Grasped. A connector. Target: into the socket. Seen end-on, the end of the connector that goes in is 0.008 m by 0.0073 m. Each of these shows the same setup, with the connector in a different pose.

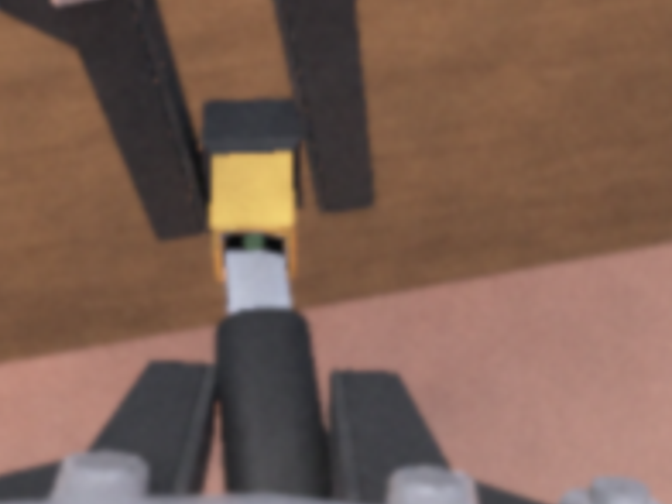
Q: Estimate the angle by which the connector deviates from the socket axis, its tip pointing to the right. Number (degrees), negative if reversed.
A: -4
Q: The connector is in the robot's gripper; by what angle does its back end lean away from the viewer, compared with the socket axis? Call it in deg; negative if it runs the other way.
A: -5
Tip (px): x=254, y=272
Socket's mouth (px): x=254, y=254
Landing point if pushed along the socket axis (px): x=254, y=255
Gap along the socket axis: 3 mm

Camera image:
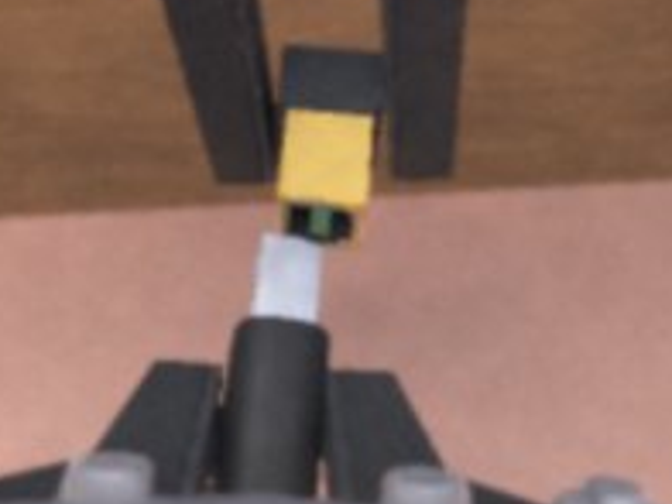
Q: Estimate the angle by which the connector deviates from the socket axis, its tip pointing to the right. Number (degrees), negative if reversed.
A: 0
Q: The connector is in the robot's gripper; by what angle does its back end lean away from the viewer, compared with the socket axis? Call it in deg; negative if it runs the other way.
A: 3
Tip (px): x=289, y=251
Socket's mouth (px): x=320, y=225
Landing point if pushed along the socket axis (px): x=290, y=240
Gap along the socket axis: 2 mm

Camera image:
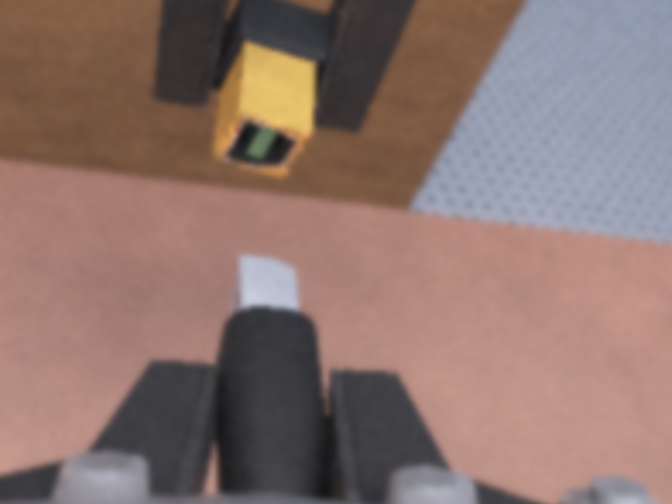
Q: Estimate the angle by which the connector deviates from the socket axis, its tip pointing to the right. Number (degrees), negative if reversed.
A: -4
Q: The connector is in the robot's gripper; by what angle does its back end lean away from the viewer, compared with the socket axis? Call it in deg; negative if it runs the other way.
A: -17
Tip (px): x=262, y=281
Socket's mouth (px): x=261, y=146
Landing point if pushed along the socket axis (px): x=270, y=160
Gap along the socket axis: 20 mm

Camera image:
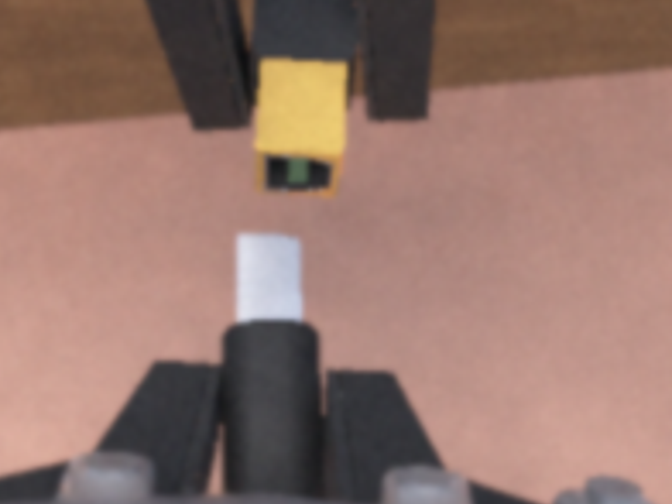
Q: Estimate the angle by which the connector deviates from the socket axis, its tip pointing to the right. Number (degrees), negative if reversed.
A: -4
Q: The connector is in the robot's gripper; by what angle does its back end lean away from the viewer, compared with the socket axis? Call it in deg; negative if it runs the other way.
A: 0
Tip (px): x=268, y=247
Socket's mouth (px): x=297, y=174
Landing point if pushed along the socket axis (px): x=271, y=190
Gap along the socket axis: 8 mm

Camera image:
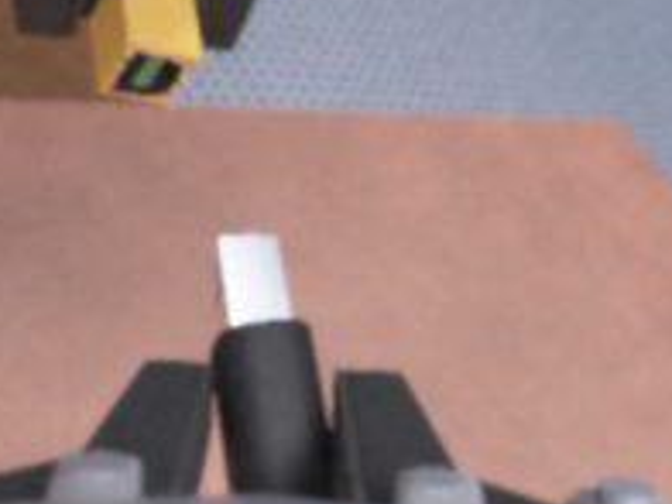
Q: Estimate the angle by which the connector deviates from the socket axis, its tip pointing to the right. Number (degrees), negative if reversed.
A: 0
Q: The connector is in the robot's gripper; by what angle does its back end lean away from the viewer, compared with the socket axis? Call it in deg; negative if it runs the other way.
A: 5
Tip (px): x=242, y=247
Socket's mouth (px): x=149, y=76
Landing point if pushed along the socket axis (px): x=213, y=72
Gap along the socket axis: 27 mm
